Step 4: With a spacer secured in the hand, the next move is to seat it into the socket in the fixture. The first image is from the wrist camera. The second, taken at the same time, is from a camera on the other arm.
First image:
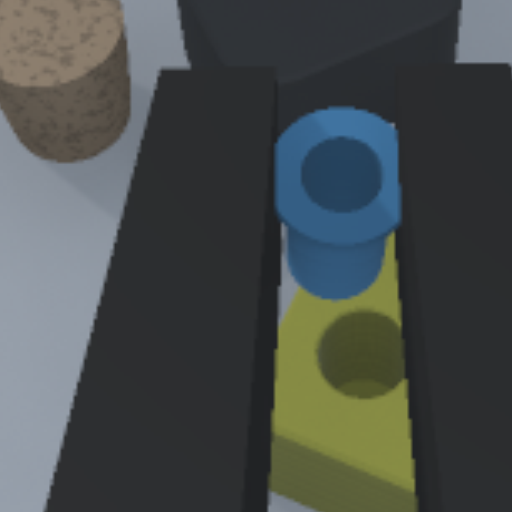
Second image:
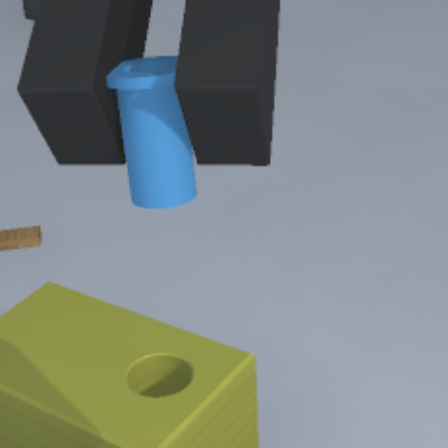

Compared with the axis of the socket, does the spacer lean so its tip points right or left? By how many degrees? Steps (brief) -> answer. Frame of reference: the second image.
Tip at (164, 196)
20 mm back along its center line: (151, 90)
If it were straight, that would be at (153, 94)
The difference has a component of 1.0 px left
At about 5.74 px/mm, that's 1.0 / 5.74 = 0.2 mm
Its upper end leans asin(0.2 / 20) = 1° that way, so its tip points right
Answer: 1° right
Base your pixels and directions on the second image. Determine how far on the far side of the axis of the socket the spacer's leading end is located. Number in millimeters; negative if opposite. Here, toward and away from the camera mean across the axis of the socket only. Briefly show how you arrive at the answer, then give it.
The second image: tip at (164, 196), socket at (159, 374)
The first image: tip at (335, 253), socket at (364, 352)
Let g be the gap along the axis, d the offset away from the second image's camera, and s the offset to the right in the second image
s ≈ 4.8 mm
In the second image it looks 32.1 mm out along the axis: 0.78 g + 0.63 d - 0.01 s = 32.1
In the first image it looks 12.0 mm out along the axis: 0.39 g - 0.88 d - 0.28 s = 12.0
Solving: g = 39.4 mm, d = 2.3 mm
Answer: 2.3
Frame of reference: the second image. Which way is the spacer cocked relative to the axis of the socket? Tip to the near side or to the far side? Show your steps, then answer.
If it were straight, the spacer would be seen about 63° from end-on
It's seen about 69° from end-on
Its upper end leans 69 - 63 = 6° to the far side, so its tip points to the near side
Answer: Near side
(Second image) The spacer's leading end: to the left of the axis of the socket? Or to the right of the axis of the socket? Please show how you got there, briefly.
Tip at (164, 196), socket at (159, 374)
Gap along the axis ≈ 39.6 mm
Pushed straight in, it lands at (181, 364)
Its miss has a component of 23.3 px right
Scale that way ≈ 4.82 px/mm
Offset = 23.3 / 4.82 = 4.8 mm
Answer: Right
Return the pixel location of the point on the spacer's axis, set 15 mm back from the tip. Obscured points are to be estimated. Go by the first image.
(339, 207)
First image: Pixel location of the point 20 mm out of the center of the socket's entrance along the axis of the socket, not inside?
(365, 294)
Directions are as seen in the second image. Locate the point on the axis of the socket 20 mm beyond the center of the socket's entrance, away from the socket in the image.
(149, 294)
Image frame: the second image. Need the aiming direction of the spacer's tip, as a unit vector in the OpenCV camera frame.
[0.11, 0.89, 0.44]
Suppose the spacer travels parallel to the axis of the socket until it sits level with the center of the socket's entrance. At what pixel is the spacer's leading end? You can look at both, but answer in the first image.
(337, 376)
